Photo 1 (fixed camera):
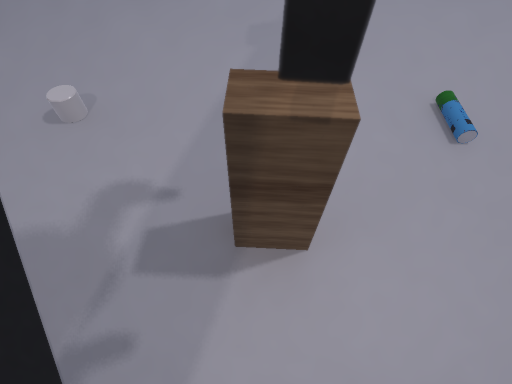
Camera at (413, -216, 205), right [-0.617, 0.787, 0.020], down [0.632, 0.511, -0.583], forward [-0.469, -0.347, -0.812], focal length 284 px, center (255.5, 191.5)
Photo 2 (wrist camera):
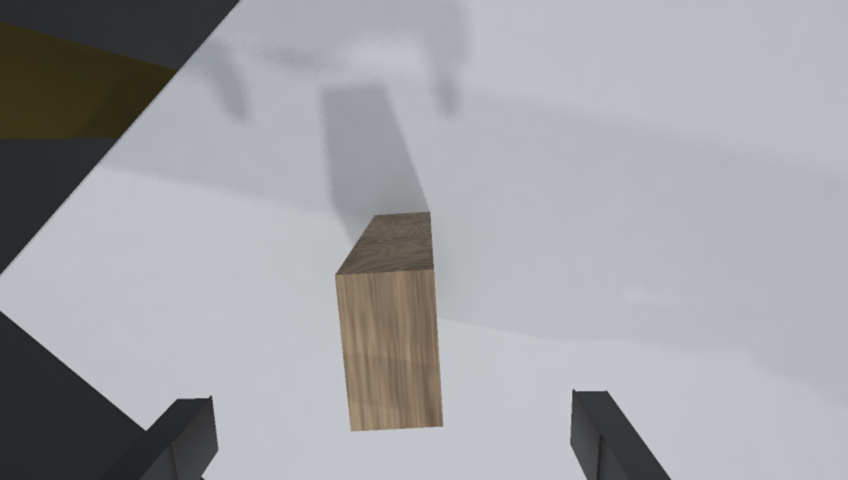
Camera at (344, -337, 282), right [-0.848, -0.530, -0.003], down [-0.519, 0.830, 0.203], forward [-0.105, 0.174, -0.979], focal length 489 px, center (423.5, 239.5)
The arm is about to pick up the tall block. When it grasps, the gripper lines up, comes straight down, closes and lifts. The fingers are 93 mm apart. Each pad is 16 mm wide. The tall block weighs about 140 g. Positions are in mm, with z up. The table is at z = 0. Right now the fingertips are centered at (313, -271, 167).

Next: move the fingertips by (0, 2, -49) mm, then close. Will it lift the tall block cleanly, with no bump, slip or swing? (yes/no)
yes

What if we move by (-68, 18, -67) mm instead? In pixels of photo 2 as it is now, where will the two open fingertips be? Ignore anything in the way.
(408, 443) and (631, 440)

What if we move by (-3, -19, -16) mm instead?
(278, 347) and (602, 341)

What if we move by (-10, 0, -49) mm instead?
(297, 360) and (554, 355)

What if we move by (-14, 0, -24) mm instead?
(288, 401) and (585, 395)

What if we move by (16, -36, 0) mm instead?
(223, 281) and (602, 273)

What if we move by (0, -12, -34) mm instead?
(275, 336) and (560, 331)

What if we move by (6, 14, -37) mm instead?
(225, 384) and (498, 379)
